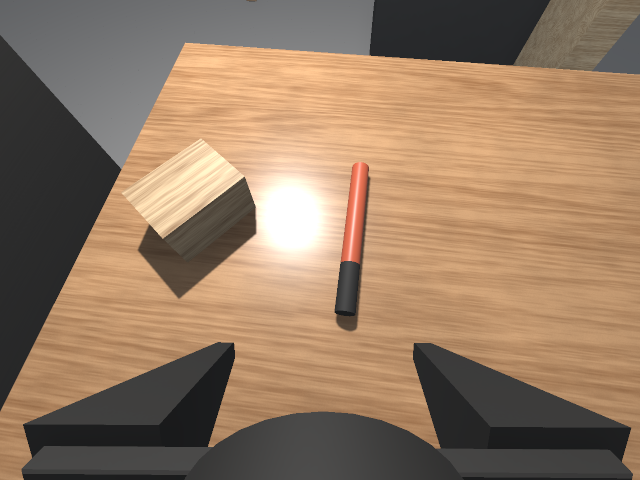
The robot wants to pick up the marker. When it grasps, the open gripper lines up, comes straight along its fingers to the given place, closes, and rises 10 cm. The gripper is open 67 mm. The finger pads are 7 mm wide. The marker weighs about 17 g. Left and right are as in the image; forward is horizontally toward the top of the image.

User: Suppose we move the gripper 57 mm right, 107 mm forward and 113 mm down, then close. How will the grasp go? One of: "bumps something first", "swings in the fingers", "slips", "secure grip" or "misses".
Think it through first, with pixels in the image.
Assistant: Open fingertips: (350, 233) and (430, 233)
Their height above the table: 10 mm
Way in: a finger hits the marker at (351, 238).
Answer: bumps something first

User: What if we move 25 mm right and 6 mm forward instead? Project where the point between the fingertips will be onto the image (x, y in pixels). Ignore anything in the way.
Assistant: (388, 334)

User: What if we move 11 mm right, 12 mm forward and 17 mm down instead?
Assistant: (348, 326)

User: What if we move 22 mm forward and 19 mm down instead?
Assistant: (323, 304)

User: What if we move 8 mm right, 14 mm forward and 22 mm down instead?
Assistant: (341, 324)

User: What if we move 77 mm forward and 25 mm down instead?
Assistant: (322, 209)

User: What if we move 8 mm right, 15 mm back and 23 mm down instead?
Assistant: (342, 393)

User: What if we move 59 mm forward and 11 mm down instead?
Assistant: (323, 225)

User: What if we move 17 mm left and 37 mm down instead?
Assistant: (289, 359)
